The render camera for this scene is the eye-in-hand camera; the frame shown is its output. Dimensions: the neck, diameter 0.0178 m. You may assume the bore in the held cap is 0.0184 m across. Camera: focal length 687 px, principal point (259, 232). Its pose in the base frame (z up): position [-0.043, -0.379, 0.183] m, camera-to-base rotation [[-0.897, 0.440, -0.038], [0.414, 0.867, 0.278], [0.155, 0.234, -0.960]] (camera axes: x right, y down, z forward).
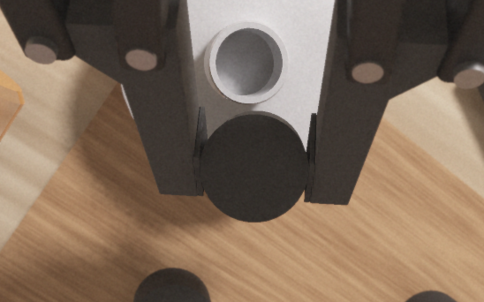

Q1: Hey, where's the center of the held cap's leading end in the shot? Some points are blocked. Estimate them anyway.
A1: (256, 160)

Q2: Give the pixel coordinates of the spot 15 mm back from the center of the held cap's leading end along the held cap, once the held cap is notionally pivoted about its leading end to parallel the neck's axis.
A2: (267, 170)

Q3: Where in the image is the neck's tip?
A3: (249, 63)

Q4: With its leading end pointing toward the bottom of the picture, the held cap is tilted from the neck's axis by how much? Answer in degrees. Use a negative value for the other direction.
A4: 1.1

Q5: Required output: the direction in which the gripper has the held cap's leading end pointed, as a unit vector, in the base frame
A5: [-0.16, 0.09, -0.98]

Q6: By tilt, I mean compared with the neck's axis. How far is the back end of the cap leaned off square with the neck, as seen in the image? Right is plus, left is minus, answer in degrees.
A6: -10.4°

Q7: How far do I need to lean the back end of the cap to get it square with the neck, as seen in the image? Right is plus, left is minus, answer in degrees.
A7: 10.4°

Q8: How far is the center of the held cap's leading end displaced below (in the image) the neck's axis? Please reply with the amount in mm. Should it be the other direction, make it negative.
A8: 21

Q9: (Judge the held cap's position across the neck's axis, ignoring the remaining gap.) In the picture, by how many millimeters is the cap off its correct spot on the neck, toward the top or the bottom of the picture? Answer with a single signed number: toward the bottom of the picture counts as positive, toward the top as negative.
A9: +21 mm

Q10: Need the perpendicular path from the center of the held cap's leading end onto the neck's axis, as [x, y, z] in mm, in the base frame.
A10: [-7.7, -19.1, 0.0]

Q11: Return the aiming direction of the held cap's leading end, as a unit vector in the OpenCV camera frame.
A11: [0.03, -0.22, 0.98]

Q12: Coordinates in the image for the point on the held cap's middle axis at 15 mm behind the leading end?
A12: (254, 168)

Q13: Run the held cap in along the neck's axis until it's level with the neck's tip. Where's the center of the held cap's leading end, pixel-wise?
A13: (254, 158)
